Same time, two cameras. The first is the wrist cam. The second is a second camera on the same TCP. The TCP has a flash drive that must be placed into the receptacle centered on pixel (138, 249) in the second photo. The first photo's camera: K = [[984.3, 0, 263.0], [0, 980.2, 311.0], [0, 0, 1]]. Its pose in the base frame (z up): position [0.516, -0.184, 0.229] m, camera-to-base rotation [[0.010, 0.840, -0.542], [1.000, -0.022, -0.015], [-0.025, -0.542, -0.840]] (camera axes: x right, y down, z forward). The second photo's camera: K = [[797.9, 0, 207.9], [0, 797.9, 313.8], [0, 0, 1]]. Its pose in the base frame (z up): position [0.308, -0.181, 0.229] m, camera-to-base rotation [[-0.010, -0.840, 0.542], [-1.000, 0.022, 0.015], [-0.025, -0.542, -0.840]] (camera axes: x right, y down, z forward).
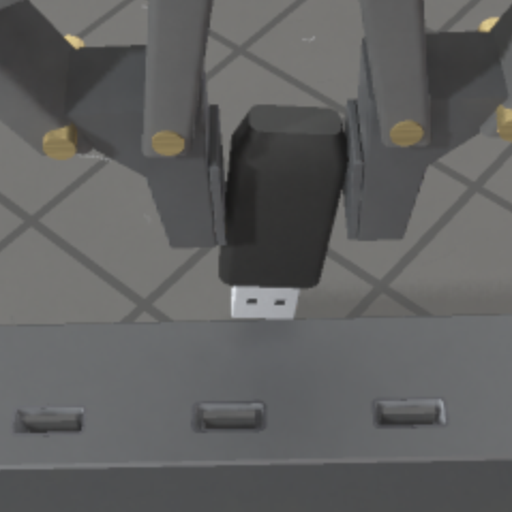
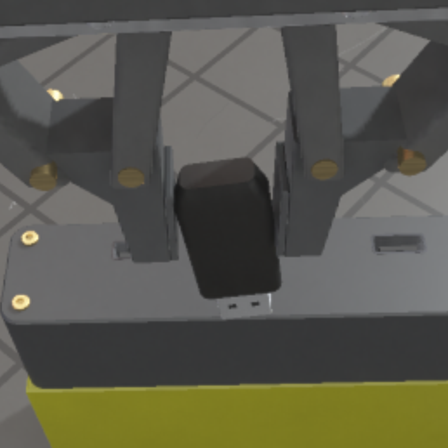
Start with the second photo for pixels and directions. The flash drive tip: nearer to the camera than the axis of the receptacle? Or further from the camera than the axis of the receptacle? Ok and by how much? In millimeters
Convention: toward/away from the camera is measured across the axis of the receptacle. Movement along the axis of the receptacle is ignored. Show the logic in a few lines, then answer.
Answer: The second photo: tip at (246, 309), receptacle at (138, 249)
The first photo: tip at (262, 309), receptacle at (410, 412)
Let g be the gap along the axis, d the offset away from the second photo's camera, and s the offset to the right in the second photo
s ≈ 25.4 mm
In the second photo it looks -17.9 mm out along the axis: 0.62 g + 0.78 d - 0.08 s = -17.9
In the first photo it looks 13.0 mm out along the axis: 0.46 g - 0.83 d - 0.3 s = 13.0
Solving: g = 3.3 mm, d = -23.0 mm
Answer: Nearer, 23.0 mm

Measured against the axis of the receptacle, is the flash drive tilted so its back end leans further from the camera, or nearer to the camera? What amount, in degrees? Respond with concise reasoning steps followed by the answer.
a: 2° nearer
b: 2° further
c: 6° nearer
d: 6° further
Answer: If it were straight, the flash drive would be seen about 33° from end-on
It's seen about 31° from end-on
Its back end leans 33 - 31 = 2° nearer to the camera, so its tip points further from the camera
Answer: a

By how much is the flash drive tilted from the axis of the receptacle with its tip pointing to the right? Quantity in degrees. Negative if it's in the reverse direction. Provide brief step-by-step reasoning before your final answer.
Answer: Tip at (246, 309)
50 mm back along its center line: (216, 173)
If it were straight, that would be at (250, 162)
The difference has a component of 34.3 px to the left
At about 5.38 px/mm, that's 34.3 / 5.38 = 6.4 mm
Its back end leans asin(6.4 / 50) = 7° that way, so its tip points to the right
Answer: 7

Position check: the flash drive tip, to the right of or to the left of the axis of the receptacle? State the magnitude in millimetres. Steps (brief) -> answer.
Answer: Tip at (246, 309), receptacle at (138, 249)
Gap along the axis ≈ 3.4 mm
Pushed straight in, it lands at (245, 316)
Its miss has a component of 101.9 px to the right
Scale that way ≈ 4.01 px/mm
Offset = 101.9 / 4.01 = 25.4 mm
Answer: Right, 25.4 mm
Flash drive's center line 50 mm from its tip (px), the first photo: (295, 120)
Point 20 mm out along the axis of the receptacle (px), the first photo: (422, 358)
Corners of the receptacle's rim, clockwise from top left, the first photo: (374, 401), (442, 399), (445, 424), (376, 425)
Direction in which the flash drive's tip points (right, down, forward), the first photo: [-0.10, 0.58, 0.81]
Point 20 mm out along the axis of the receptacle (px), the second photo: (130, 198)
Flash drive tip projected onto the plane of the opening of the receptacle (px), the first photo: (263, 318)

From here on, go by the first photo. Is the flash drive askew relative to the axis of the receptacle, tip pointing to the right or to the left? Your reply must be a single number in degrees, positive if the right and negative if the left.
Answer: -7

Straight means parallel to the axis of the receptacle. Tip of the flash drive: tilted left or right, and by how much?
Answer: Left by 7°
